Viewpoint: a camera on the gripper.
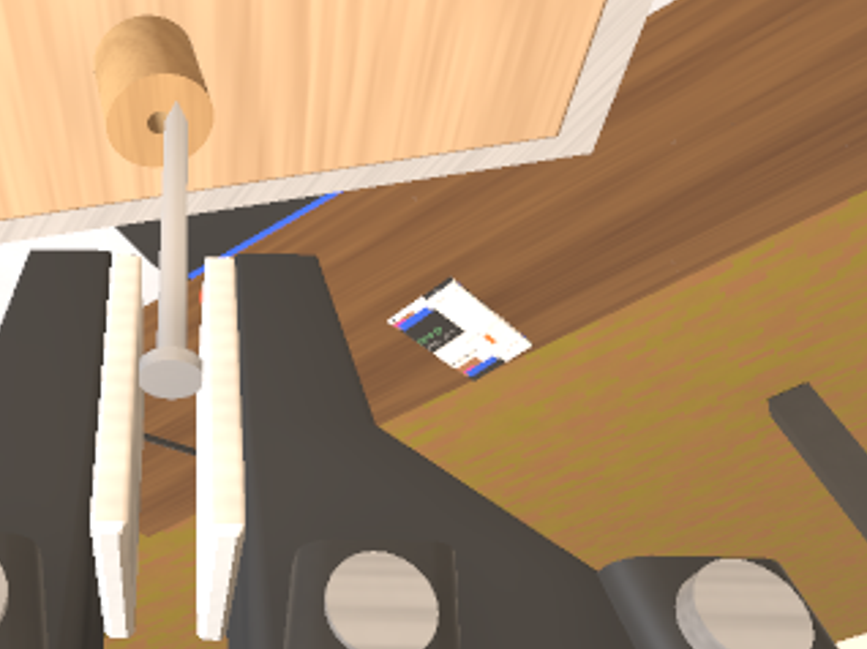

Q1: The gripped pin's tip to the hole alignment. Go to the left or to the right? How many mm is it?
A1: 2 mm left
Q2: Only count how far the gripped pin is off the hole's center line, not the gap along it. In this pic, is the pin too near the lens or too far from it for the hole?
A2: Too near
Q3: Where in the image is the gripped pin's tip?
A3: (176, 102)
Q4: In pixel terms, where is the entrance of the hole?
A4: (160, 122)
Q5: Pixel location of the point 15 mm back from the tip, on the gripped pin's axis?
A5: (173, 233)
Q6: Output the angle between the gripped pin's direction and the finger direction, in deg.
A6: 0
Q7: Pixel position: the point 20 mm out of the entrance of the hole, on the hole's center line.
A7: (205, 289)
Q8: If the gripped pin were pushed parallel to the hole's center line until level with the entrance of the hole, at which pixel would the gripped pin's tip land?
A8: (173, 91)
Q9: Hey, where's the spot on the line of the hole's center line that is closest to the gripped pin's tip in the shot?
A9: (163, 134)
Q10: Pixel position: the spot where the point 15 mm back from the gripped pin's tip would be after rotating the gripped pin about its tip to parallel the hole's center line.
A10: (213, 224)
